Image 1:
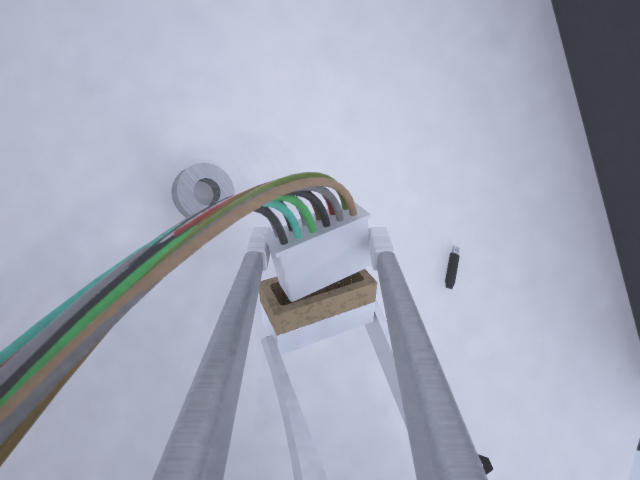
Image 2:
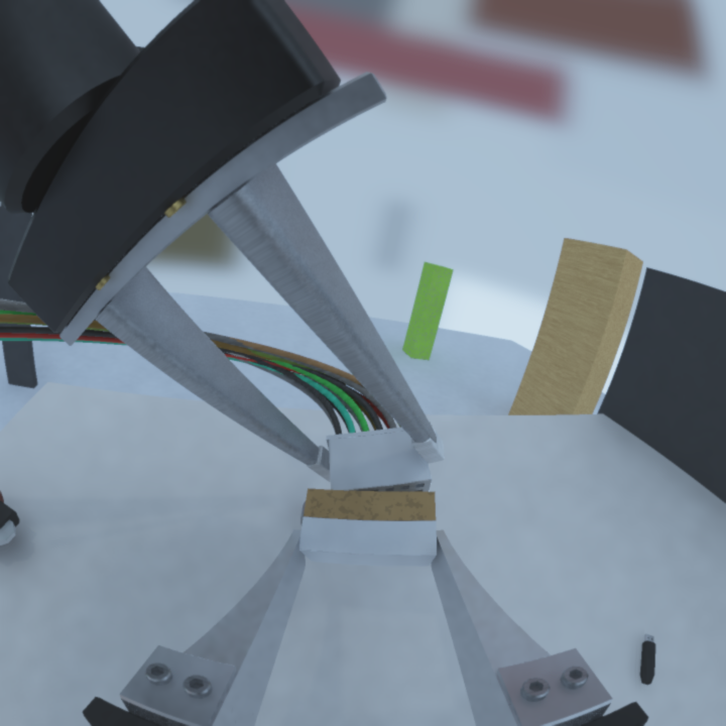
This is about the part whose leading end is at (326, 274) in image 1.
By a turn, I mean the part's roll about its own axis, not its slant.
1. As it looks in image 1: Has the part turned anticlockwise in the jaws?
Yes
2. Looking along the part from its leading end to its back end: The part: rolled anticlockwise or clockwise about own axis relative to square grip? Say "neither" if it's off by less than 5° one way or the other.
Clockwise
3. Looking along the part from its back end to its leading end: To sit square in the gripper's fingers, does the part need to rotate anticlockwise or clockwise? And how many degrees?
26° clockwise
